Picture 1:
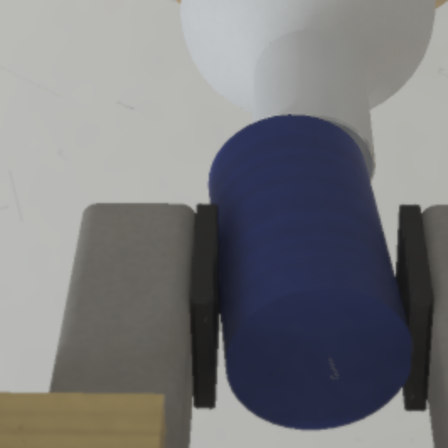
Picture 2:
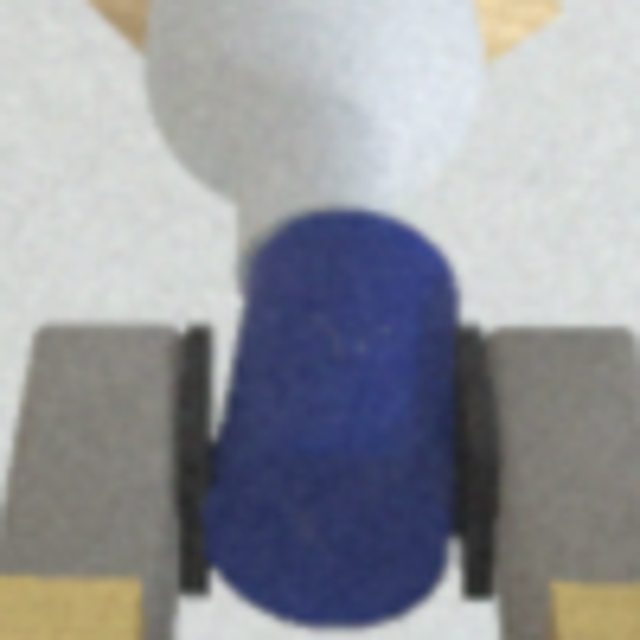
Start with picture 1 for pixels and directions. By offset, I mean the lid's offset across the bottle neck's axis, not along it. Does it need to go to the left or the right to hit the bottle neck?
right

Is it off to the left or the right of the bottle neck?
left

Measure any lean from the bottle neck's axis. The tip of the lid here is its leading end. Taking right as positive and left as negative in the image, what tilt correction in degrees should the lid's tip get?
5°

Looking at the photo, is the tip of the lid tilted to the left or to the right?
To the left.

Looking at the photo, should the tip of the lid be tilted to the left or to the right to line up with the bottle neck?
To the right.
